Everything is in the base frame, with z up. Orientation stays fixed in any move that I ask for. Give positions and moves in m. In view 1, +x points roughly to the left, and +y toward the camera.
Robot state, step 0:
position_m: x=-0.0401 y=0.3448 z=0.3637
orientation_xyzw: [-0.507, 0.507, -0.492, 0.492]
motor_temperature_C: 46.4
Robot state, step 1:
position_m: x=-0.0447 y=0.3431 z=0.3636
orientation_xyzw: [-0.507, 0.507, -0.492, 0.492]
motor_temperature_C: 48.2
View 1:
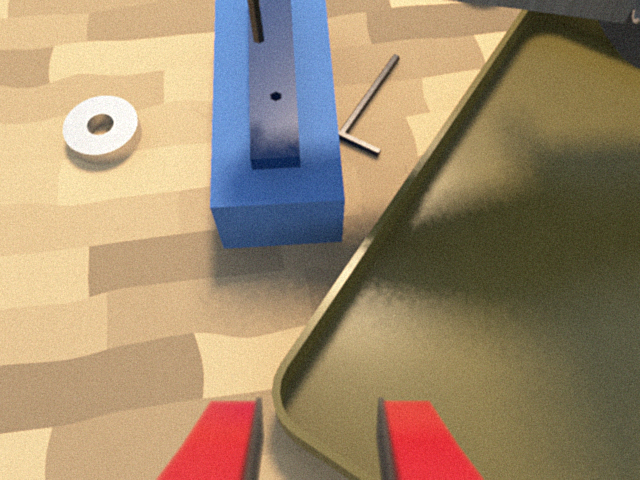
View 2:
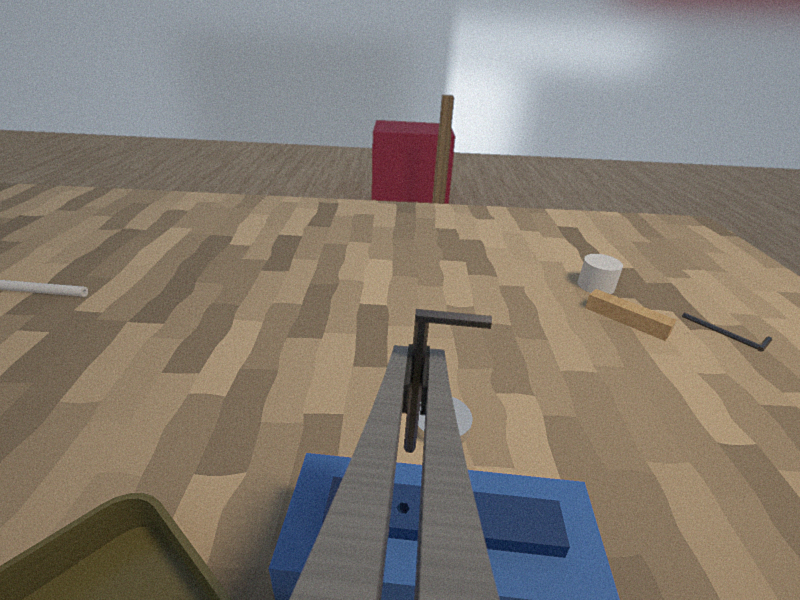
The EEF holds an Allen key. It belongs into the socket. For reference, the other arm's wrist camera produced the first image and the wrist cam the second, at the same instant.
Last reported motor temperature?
48.2 C

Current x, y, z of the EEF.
x=-0.0447 y=0.3431 z=0.3636

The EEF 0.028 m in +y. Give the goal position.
x=-0.0447 y=0.3711 z=0.3636

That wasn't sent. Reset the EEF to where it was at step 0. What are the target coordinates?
x=-0.0401 y=0.3448 z=0.3637
